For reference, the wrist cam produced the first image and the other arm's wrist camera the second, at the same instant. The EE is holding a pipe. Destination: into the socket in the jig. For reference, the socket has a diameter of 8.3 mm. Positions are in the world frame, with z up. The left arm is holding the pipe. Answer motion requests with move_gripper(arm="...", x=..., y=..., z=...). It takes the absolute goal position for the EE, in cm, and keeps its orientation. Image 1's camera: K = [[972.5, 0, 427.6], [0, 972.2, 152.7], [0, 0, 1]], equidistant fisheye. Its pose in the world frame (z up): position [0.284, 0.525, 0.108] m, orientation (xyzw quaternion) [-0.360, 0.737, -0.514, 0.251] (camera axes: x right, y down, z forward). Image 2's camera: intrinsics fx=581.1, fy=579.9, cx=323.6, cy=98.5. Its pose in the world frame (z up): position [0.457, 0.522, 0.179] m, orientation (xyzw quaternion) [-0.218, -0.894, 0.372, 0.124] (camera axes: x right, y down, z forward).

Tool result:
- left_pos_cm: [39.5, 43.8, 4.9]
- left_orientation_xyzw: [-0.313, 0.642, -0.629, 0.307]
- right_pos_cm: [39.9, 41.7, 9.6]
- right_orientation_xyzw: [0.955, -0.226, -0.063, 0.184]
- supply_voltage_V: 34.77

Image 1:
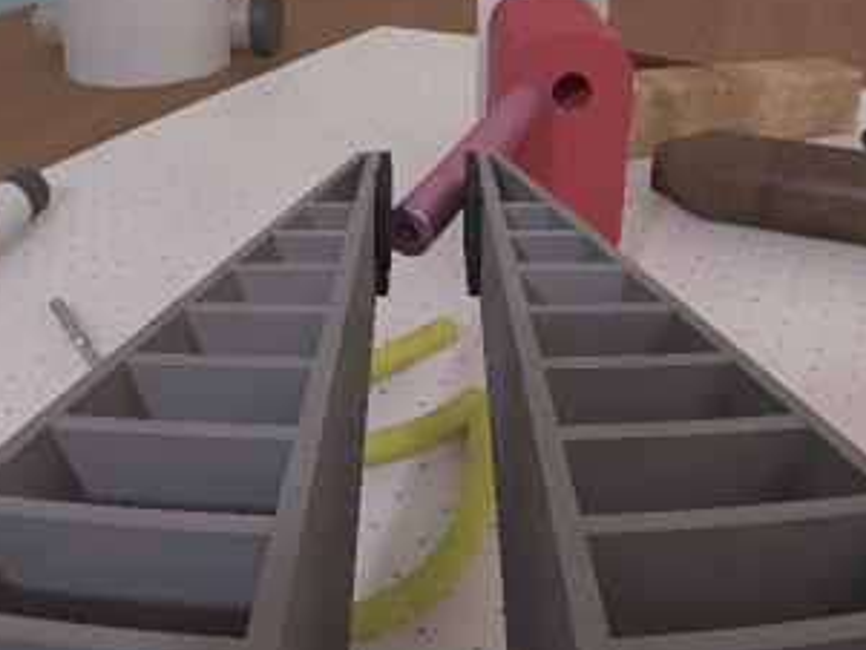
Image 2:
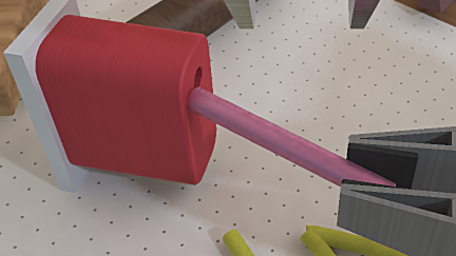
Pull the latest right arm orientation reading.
[0.955, -0.226, -0.063, 0.184]

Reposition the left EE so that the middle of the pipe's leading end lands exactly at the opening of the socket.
move_gripper(arm="left", x=39.1, y=43.0, z=4.9)

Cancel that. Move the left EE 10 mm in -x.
move_gripper(arm="left", x=38.5, y=43.8, z=4.9)
